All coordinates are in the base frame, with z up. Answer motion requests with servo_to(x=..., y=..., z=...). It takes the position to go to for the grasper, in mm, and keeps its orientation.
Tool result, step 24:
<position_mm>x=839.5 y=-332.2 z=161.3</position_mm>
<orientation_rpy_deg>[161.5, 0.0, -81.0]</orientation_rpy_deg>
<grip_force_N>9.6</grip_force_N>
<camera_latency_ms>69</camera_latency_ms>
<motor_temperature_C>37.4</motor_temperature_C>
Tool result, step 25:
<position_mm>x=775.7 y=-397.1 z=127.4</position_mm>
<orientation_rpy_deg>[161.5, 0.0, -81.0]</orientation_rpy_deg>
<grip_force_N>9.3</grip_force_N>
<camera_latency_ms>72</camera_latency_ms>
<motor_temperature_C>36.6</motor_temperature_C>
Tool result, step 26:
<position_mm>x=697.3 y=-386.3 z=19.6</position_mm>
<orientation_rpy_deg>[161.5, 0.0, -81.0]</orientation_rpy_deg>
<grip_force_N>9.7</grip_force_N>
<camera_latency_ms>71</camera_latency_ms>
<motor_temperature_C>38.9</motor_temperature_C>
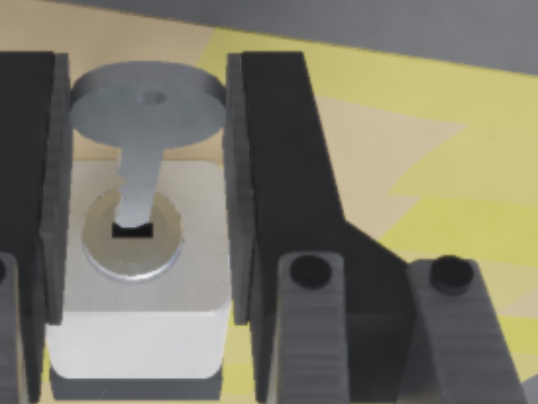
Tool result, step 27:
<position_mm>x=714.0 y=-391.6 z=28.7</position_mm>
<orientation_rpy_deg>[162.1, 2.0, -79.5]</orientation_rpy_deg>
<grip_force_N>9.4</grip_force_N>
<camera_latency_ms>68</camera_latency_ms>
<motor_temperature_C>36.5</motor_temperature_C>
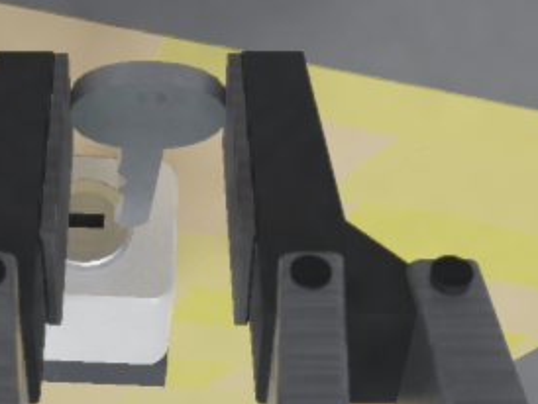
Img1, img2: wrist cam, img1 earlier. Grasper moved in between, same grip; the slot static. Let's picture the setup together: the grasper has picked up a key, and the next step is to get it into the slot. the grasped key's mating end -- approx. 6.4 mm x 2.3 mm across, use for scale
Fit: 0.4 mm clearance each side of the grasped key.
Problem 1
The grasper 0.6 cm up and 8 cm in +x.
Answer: servo_to(x=794.0, y=-391.6, z=34.7)

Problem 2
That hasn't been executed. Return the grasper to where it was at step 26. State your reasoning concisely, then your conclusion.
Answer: Now at x=714.0 y=-391.6 z=28.7
Move by x=-16.7 y=5.3 z=-9.1
x: 714.0 - 16.7 = 697.3
y: -391.6 + 5.3 = -386.3
z: 28.7 - 9.1 = 19.6
=> servo_to(x=697.3, y=-386.3, z=19.6)

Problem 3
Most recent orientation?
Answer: [162.1, 2.0, -79.5]
